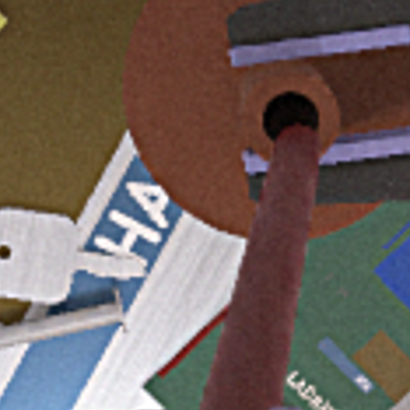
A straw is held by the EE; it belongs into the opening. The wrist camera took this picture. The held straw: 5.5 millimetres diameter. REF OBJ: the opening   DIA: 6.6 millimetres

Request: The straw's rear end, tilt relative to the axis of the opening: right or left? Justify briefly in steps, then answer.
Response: Tip at (298, 148)
50 mm back along its center line: (275, 251)
If it were straight, that would be at (321, 215)
The difference has a component of 45.2 px left
At about 11.04 px/mm, that's 45.2 / 11.04 = 4.1 mm
Its rear end leans asin(4.1 / 50) = 5° that way, so its tip points right
Final answer: Left
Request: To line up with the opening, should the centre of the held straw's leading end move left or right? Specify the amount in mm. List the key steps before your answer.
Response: Tip at (298, 148), opening at (290, 120)
Gap along the axis ≈ 1.9 mm
Pushed straight in, it lands at (297, 146)
Its miss has a component of 7.1 px right
Scale that way ≈ 8.61 px/mm
Offset = 7.1 / 8.61 = 0.8 mm
Final answer: 0.8 mm left
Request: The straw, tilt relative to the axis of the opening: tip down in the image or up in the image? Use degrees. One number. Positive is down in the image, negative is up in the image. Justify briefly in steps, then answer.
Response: Tip at (298, 148)
50 mm back along its center line: (275, 251)
If it were straight, that would be at (321, 215)
The difference has a component of 36.1 px down in the image
At about 10.89 px/mm, that's 36.1 / 10.89 = 3.3 mm
Its rear end leans asin(3.3 / 50) = 4° that way, so its tip points up in the image
Final answer: -4
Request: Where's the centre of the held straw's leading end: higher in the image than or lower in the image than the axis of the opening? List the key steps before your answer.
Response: Tip at (298, 148), opening at (290, 120)
Gap along the axis ≈ 1.9 mm
Pushed straight in, it lands at (297, 146)
Its miss has a component of 26.3 px down in the image
Scale that way ≈ 8.58 px/mm
Offset = 26.3 / 8.58 = 3.1 mm
Final answer: Lower
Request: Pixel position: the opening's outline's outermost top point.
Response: (291, 91)
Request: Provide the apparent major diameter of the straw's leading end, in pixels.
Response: 47
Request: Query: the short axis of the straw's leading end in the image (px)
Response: 46
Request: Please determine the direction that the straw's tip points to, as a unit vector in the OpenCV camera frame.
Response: [0.09, -0.25, 0.96]
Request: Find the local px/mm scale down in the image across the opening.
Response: 8.6
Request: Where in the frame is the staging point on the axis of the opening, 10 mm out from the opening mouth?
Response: (294, 129)
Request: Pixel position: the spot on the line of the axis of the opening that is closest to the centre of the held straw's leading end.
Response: (291, 121)
